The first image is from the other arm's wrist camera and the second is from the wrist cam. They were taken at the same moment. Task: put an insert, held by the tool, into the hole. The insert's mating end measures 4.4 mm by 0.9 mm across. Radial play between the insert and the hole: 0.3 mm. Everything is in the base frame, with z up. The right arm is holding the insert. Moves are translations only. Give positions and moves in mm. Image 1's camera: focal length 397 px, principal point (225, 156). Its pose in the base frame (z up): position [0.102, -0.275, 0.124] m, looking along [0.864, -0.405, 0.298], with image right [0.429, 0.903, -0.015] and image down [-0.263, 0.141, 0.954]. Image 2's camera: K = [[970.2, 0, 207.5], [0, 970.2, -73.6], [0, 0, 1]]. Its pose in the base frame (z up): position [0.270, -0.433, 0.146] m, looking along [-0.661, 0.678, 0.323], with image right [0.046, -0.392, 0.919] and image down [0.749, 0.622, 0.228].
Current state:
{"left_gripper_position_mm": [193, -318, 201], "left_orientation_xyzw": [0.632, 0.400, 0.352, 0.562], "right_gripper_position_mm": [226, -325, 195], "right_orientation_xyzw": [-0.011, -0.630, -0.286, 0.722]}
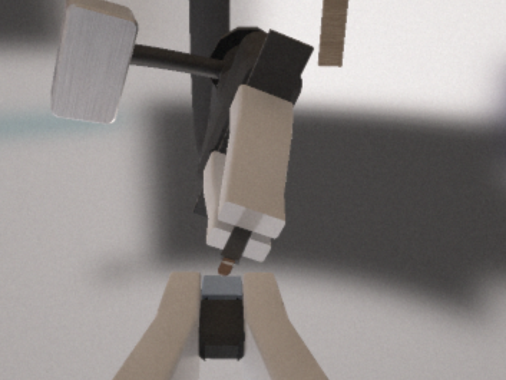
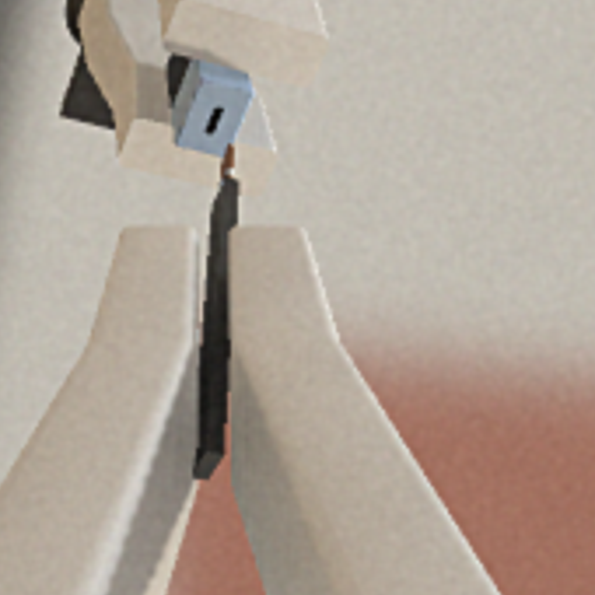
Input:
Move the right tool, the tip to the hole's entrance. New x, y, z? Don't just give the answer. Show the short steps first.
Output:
Now at [226, -325, 195]
Move by [-6, 3, -1]
x: 226 - 6 = 220
y: -325 + 3 = -322
z: 195 - 1 = 194
Final answer: [220, -322, 194]

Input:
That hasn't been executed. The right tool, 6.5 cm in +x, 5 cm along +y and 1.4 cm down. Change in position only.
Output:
[65, 50, -14]
